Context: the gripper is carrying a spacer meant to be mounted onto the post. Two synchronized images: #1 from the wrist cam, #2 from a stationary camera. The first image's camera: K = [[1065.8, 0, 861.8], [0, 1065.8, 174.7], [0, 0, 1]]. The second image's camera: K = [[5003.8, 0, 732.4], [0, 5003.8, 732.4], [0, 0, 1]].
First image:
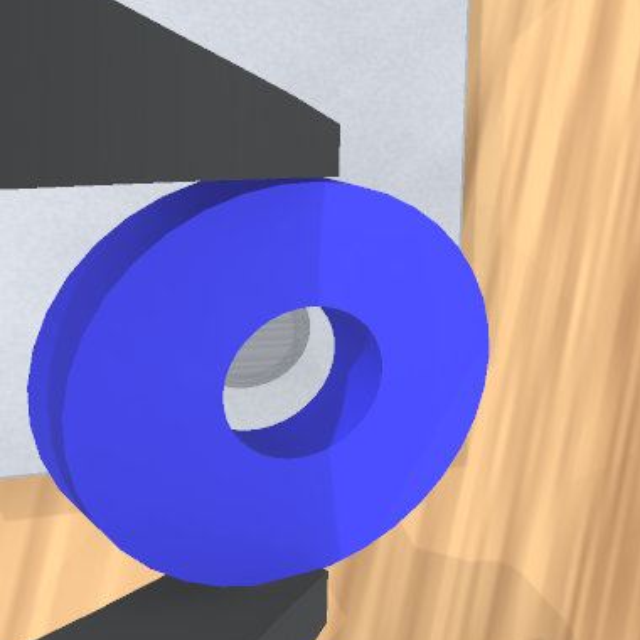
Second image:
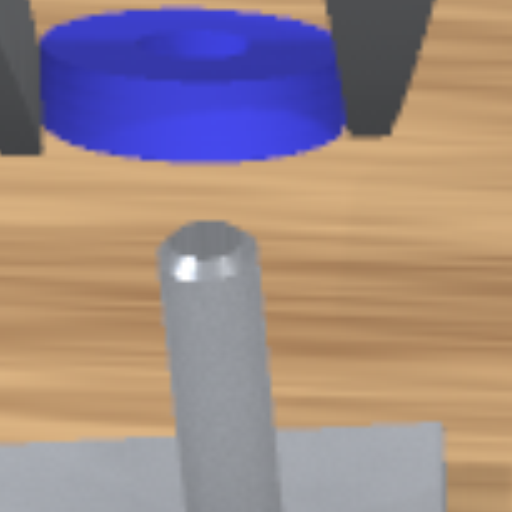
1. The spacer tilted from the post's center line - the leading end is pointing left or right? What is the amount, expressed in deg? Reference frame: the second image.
left, 6°
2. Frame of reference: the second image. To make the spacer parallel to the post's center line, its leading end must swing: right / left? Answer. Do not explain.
right
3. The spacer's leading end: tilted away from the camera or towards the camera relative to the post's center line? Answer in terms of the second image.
towards
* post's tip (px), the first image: (248, 334)
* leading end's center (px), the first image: (261, 358)
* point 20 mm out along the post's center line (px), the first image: (262, 361)
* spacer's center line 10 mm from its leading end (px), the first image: (302, 380)
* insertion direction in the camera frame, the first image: [-0.56, -0.02, 0.83]
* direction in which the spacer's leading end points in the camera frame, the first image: [-0.77, -0.11, 0.62]
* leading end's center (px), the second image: (193, 123)
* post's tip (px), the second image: (206, 240)
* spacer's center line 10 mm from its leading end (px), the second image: (194, 51)
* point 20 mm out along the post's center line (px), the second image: (193, 115)
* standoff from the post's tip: 18.8 mm
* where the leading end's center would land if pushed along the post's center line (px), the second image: (205, 240)
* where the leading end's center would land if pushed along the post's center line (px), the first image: (248, 333)
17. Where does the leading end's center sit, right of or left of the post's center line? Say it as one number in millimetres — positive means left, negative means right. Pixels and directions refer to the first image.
0.0
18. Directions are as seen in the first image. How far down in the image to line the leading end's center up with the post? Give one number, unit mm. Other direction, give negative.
0.1
